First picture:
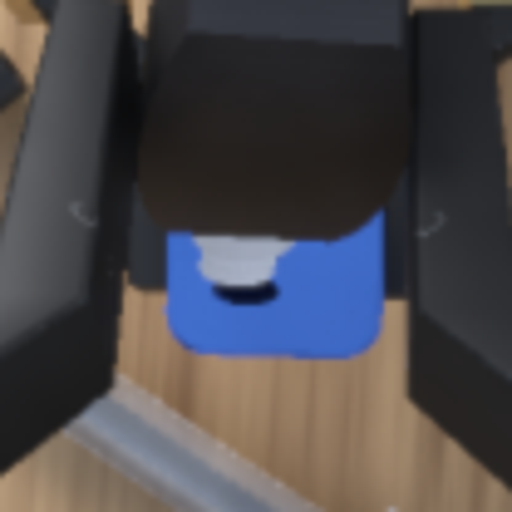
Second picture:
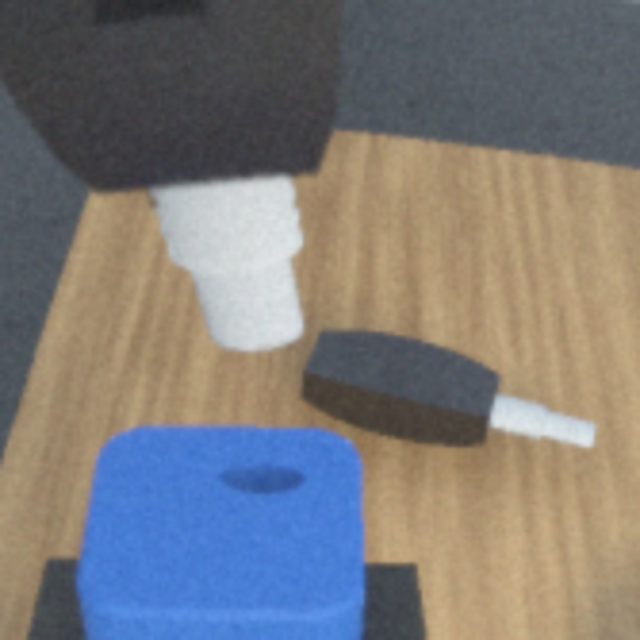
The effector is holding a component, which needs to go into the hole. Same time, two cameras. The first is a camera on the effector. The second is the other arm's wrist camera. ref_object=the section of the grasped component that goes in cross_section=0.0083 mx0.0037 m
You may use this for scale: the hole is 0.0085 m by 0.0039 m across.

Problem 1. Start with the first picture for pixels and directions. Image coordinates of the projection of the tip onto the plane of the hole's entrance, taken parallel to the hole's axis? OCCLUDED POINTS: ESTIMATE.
(247, 275)

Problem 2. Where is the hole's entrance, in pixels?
(245, 290)

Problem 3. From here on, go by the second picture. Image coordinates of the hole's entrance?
(262, 478)

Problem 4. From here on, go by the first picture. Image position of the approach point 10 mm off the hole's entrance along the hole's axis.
(240, 289)

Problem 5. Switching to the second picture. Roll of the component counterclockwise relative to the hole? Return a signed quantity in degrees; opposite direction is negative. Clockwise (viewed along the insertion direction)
0

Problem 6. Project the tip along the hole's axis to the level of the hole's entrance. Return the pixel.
(260, 492)

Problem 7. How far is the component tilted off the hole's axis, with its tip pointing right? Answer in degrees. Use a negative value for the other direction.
8

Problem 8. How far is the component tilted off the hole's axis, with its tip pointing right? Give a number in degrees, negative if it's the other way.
8

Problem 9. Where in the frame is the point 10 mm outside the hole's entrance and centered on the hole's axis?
(260, 403)

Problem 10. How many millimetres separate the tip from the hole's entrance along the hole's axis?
19.8 mm

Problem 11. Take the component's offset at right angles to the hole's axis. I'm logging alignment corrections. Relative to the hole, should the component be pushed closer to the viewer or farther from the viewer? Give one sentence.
It should be pushed farther from the viewer.

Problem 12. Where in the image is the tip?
(257, 333)

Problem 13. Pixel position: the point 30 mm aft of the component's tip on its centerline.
(196, 89)

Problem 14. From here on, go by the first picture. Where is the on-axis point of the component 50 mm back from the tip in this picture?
(273, 94)

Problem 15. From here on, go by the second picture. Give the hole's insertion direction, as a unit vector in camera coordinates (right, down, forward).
[-0.03, 0.69, 0.72]

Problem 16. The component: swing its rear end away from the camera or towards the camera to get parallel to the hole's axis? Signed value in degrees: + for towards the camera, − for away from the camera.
-16

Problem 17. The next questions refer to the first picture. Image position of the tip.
(235, 271)

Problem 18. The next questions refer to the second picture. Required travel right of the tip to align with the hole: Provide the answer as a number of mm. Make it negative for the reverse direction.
0.2
